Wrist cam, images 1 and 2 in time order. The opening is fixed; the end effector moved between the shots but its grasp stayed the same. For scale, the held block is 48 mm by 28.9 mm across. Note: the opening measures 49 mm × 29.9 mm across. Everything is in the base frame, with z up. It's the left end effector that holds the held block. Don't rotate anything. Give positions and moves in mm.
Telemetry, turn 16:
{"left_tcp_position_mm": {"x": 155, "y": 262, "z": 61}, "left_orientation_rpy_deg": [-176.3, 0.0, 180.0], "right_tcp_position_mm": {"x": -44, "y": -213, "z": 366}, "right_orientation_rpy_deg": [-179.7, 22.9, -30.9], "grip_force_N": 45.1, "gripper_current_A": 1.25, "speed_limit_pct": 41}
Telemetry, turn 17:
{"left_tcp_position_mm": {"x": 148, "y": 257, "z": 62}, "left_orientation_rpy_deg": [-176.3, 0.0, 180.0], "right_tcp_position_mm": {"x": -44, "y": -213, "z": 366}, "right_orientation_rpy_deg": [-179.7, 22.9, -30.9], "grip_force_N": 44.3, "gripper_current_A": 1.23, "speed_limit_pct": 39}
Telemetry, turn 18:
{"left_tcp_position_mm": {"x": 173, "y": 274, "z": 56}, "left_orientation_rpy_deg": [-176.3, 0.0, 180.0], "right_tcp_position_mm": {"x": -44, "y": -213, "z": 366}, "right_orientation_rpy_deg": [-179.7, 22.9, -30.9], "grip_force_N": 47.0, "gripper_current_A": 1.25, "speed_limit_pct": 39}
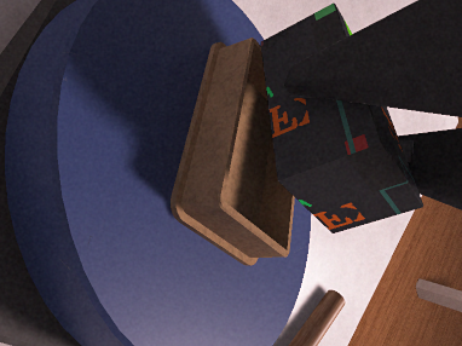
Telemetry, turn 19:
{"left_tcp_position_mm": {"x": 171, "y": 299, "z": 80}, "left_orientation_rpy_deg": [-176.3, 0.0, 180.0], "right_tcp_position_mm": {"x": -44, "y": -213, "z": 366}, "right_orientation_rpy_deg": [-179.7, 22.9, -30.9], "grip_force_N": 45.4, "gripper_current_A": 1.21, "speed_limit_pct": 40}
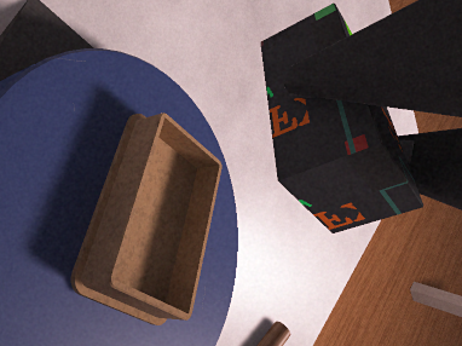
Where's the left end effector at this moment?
{"x": 171, "y": 299, "z": 80}

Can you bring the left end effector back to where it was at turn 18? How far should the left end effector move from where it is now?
{"x": 2, "y": -25, "z": -24}
